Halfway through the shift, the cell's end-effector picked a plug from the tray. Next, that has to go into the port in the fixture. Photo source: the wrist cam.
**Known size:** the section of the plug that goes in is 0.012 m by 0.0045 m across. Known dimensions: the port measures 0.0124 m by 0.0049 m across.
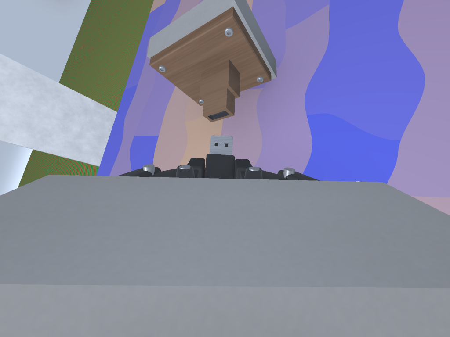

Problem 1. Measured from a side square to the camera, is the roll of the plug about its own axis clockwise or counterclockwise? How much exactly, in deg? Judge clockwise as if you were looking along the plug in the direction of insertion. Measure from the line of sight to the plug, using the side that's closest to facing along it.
1 deg counterclockwise

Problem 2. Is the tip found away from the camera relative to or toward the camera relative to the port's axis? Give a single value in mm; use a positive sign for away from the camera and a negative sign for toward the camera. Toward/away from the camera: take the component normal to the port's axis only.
-2

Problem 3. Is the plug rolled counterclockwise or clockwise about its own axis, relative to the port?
clockwise

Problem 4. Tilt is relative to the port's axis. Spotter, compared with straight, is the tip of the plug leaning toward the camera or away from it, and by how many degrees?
Away from the camera, 5°

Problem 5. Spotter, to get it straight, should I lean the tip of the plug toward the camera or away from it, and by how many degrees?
Toward the camera, 5°
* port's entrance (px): [218, 115]
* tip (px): [221, 137]
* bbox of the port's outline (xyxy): [207, 110, 229, 120]
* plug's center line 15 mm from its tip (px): [220, 162]
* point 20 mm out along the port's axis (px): [216, 147]
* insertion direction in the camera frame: [0.04, -0.96, 0.28]
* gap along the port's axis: 15 mm
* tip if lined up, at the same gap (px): [217, 138]
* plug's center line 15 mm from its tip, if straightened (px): [220, 163]
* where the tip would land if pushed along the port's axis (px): [222, 114]
